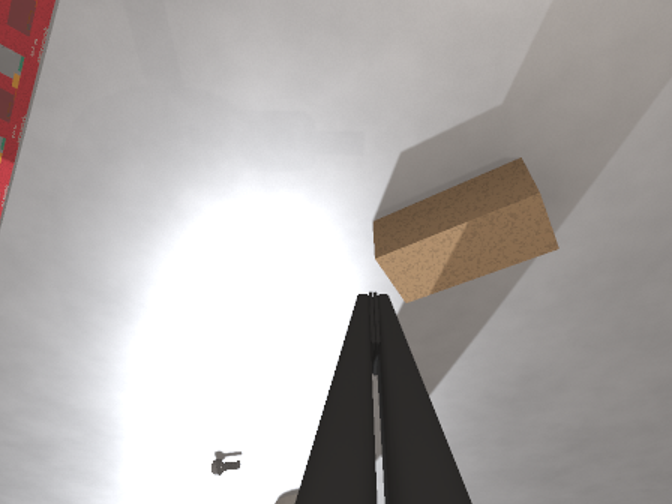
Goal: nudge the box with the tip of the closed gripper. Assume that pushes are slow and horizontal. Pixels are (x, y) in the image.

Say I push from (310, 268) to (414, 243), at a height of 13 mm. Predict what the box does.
It slides along with almost no turn.
